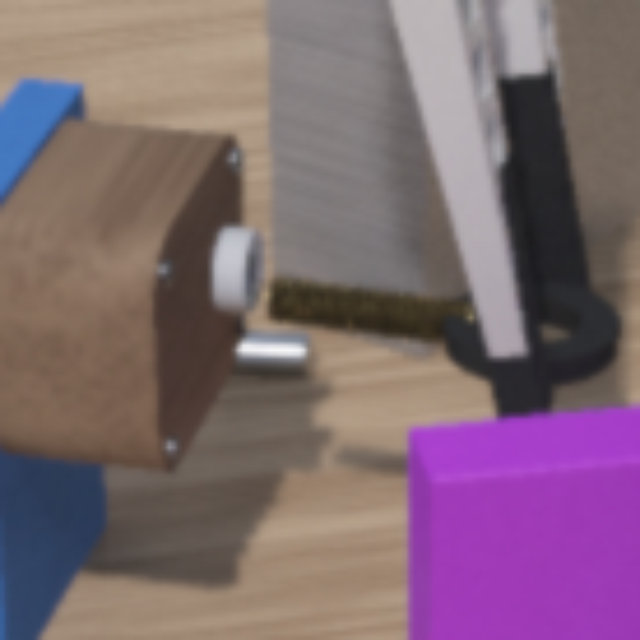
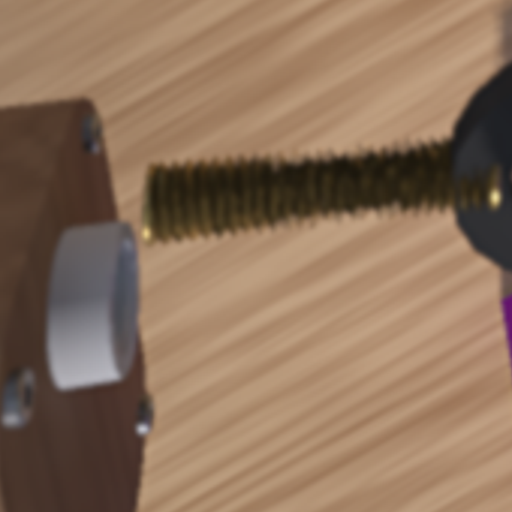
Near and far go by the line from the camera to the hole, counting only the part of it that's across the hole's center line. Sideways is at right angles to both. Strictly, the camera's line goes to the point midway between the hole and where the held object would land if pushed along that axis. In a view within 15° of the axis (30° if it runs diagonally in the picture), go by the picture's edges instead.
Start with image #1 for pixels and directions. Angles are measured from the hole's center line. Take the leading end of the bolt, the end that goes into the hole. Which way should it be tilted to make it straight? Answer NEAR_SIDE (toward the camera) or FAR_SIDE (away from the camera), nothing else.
NEAR_SIDE
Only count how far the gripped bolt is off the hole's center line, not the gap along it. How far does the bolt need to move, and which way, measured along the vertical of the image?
3.9 mm toward the top
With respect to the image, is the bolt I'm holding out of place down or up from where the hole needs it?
down
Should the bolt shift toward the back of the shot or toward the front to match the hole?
Toward the front
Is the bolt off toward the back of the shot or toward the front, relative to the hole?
Toward the back
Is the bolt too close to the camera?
No.
